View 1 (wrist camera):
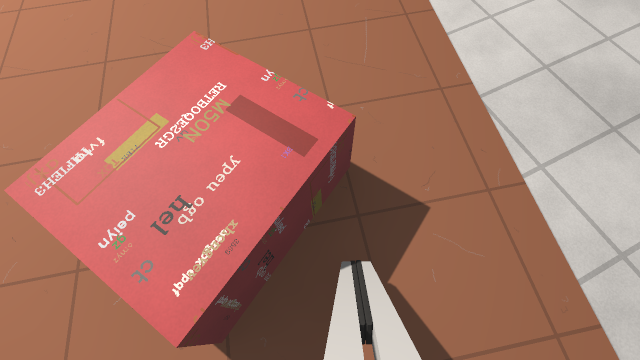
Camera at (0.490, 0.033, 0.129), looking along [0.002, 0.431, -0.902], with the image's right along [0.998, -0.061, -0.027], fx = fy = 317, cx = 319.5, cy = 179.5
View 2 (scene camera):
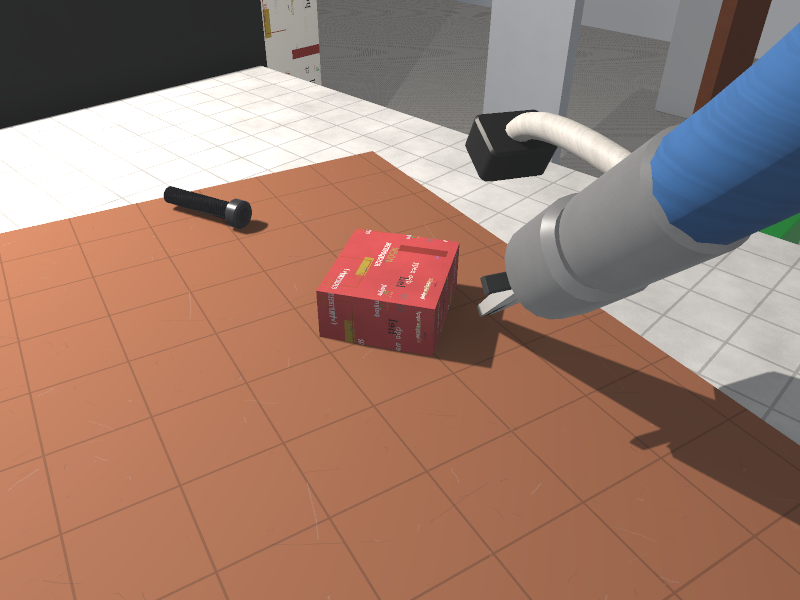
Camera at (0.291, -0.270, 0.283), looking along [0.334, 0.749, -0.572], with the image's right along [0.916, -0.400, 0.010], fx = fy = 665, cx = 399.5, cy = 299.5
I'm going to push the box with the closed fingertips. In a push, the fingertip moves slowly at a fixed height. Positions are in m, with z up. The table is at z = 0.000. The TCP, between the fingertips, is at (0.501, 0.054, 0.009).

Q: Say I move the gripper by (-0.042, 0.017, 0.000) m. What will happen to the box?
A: It slides, and turns clockwise by about 10° (seen from above).
